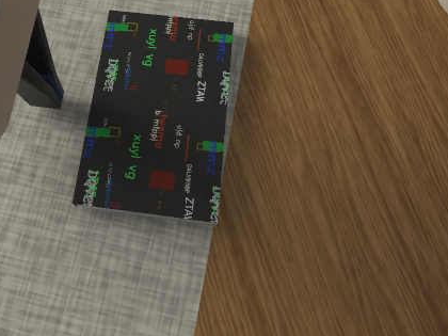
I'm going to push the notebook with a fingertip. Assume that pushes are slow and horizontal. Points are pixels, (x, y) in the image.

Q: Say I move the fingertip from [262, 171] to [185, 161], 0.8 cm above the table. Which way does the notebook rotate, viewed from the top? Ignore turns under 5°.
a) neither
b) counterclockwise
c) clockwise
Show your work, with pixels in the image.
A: In the image, it goes mostly left.
The center of mass is at [158, 109].
The push's line passes below the center of mass.
Pushing left, below the center of mass, turns it clockwise.
Answer: c
